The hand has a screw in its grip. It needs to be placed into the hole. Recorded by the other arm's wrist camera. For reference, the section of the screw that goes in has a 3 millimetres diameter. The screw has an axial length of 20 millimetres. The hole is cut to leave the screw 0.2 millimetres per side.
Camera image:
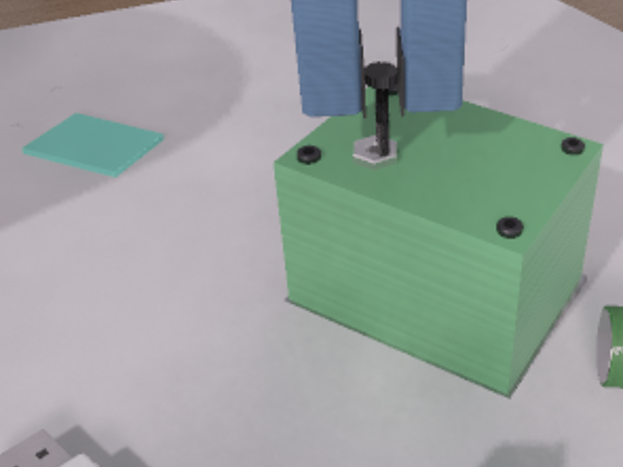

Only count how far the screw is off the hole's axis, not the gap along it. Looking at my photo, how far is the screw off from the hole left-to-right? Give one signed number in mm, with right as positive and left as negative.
+1.8 mm
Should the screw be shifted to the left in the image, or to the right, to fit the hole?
It should be shifted to the left.
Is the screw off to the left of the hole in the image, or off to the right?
It's off to the right.
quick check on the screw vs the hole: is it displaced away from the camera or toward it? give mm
toward the camera, 2.3 mm
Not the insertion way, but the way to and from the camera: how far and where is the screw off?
2.3 mm too close to the camera
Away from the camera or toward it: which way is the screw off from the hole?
toward
